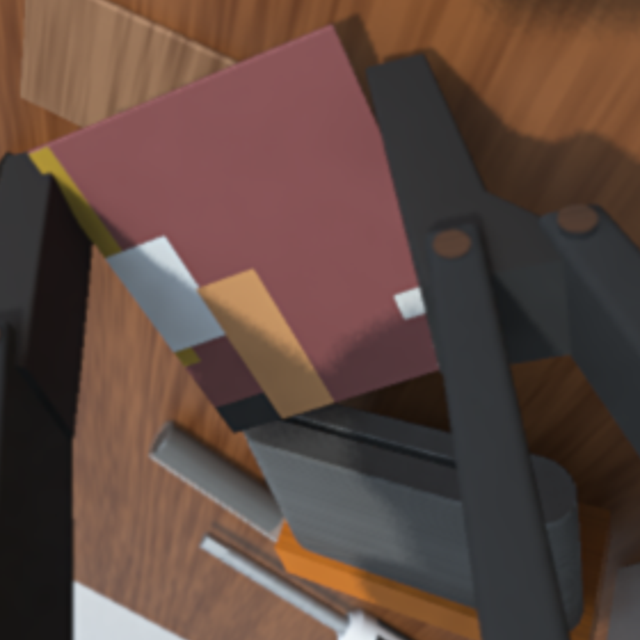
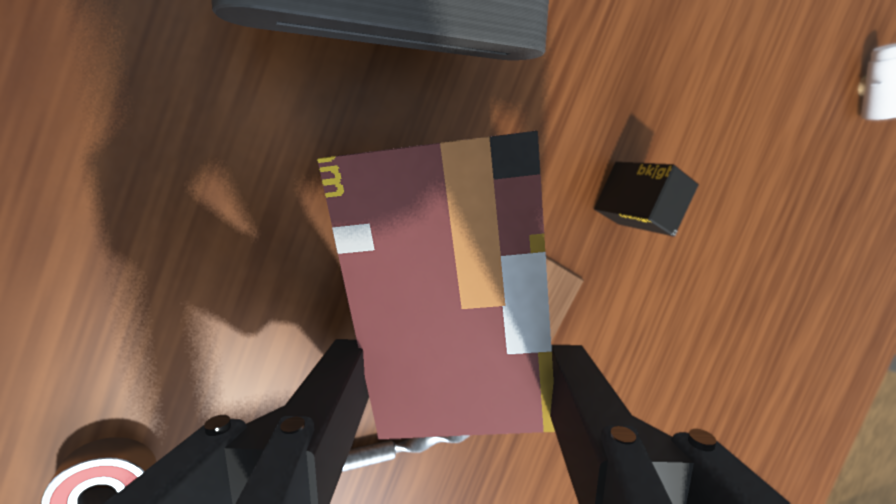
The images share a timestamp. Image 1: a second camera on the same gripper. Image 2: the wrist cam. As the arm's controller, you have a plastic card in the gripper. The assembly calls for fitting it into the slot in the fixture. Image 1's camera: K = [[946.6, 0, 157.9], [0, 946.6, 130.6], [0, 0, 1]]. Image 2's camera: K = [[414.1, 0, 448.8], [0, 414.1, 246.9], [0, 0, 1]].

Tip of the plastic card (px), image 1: [352, 395]
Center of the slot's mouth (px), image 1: [389, 445]
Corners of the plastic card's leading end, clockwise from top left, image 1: [239, 429], [471, 356], [472, 359], [239, 432]
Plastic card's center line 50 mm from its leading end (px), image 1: [260, 238]
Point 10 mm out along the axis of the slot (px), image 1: [382, 422]
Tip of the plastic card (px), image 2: [424, 144]
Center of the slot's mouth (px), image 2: [406, 40]
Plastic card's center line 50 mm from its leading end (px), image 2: [450, 329]
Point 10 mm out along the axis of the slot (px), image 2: [406, 86]
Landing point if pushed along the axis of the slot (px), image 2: [425, 40]
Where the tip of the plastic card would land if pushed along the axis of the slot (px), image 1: [370, 450]

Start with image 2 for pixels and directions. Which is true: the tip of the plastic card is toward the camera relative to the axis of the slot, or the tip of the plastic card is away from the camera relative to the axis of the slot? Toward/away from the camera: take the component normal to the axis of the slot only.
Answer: Toward

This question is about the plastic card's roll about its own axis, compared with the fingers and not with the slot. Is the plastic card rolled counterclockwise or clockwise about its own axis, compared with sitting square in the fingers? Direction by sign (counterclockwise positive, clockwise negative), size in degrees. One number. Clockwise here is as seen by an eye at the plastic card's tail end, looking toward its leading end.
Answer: +3

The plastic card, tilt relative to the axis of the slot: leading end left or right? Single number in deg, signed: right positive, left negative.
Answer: -9

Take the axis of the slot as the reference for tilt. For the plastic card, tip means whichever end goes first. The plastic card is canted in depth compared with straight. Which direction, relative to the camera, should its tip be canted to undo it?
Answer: Away from the camera

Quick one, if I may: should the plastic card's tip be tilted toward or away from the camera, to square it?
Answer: Away

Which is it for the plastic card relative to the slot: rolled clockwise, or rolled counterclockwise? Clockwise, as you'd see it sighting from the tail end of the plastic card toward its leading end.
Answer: Counterclockwise

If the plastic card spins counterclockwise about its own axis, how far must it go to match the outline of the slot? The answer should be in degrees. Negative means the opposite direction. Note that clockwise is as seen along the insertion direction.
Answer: -30

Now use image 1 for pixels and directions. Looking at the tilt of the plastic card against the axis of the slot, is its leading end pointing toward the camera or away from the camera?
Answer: Toward

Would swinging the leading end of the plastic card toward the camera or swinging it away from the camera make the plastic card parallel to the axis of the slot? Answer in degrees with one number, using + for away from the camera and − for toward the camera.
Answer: +5
